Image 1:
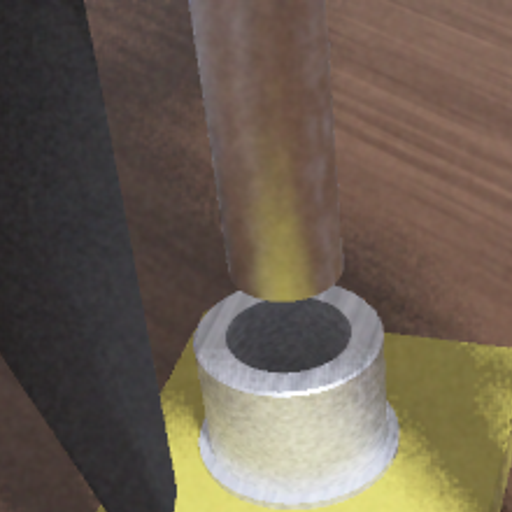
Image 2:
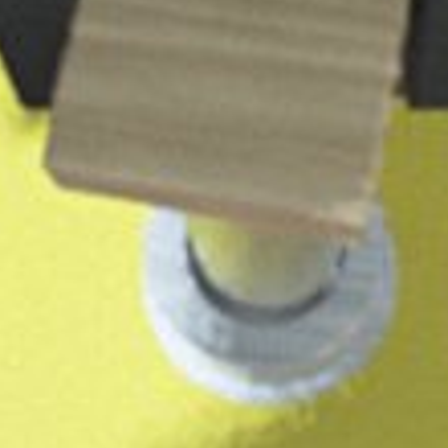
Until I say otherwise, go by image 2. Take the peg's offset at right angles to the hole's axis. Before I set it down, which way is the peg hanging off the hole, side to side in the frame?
Right
